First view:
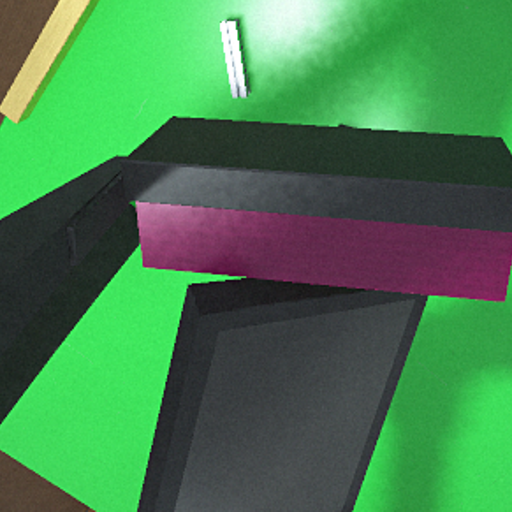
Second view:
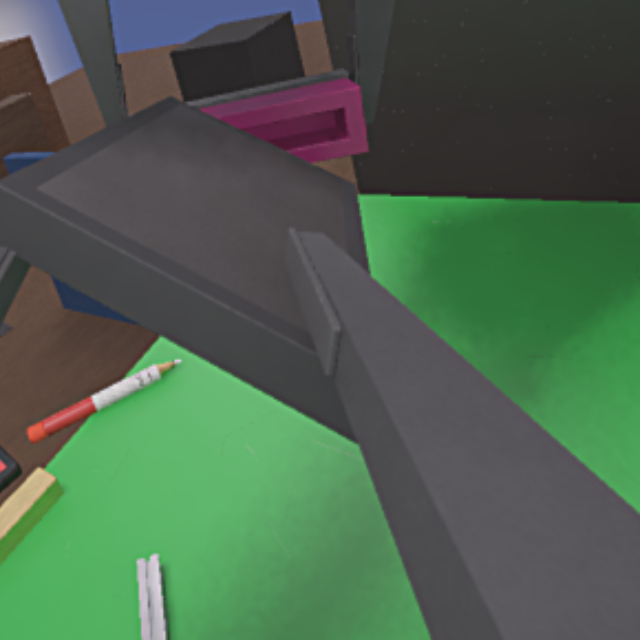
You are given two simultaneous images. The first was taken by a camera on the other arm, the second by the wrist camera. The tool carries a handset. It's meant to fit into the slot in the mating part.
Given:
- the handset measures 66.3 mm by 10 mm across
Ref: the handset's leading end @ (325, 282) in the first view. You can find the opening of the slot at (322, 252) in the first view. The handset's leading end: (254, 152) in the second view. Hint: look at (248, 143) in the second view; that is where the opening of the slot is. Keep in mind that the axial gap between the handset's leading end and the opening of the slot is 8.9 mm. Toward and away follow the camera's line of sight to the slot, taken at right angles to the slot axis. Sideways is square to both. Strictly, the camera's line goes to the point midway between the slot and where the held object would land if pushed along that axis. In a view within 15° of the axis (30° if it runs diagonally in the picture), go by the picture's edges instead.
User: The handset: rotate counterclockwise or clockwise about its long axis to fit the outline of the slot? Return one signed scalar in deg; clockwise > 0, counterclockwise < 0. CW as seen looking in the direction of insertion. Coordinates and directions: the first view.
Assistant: -35

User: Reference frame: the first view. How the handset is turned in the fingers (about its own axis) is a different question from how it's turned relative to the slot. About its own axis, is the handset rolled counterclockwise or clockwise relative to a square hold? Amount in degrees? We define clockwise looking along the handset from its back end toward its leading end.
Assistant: clockwise, 21°

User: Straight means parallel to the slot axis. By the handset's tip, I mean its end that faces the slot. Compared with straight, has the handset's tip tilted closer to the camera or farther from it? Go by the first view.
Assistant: Farther from the camera.

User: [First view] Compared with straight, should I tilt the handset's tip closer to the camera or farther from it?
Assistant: Closer to the camera.
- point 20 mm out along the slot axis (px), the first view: (321, 319)
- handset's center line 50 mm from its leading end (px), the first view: (277, 441)
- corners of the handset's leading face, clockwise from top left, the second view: (170, 95), (356, 184), (341, 210), (159, 122)
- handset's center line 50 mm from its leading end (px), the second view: (231, 194)
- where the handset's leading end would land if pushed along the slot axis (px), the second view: (251, 144)
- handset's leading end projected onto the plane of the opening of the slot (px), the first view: (326, 251)
